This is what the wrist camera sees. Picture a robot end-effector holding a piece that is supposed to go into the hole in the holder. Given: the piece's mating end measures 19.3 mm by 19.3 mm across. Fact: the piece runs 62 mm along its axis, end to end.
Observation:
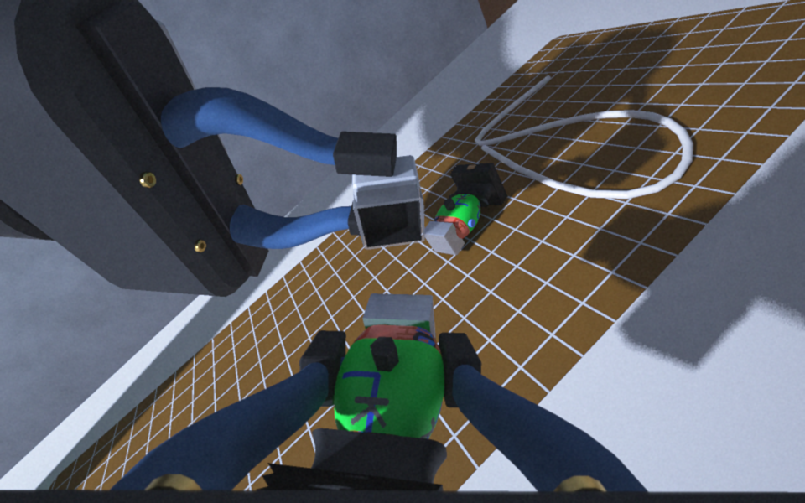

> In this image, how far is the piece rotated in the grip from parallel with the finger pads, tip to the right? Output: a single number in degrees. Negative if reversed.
9

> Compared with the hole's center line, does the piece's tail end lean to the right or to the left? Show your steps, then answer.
Tip at (404, 315)
30 mm back along its center line: (387, 401)
If it were straight, that would be at (417, 414)
The difference has a component of 28.0 px to the left
At about 3.81 px/mm, that's 28.0 / 3.81 = 7.3 mm
Its tail end leans asin(7.3 / 30) = 14° that way, so its tip points to the right
Answer: left

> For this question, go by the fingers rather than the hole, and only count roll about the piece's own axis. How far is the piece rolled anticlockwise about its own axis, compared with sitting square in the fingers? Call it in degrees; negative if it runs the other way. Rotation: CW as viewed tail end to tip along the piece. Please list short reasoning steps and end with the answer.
Across its tip, its midline runs from (377, 314) to (433, 316)
Square in the fingers, that would run from (377, 311) to (432, 318)
So it's rolled about 8° anticlockwise
Answer: 8

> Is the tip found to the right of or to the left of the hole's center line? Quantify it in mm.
0.6 mm right

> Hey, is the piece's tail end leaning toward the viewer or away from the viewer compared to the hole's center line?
toward

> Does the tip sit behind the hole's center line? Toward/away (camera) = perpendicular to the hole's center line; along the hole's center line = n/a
yes

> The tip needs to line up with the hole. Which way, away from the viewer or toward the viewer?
toward

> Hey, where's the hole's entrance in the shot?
(391, 225)

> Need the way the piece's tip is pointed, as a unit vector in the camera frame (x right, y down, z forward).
[0.14, -0.59, 0.80]

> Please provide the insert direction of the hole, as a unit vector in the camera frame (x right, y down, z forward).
[-0.12, -0.78, 0.61]

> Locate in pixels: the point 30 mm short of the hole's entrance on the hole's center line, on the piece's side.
(401, 301)

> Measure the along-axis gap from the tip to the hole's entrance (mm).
28.1

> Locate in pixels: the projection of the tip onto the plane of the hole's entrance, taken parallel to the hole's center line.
(396, 248)
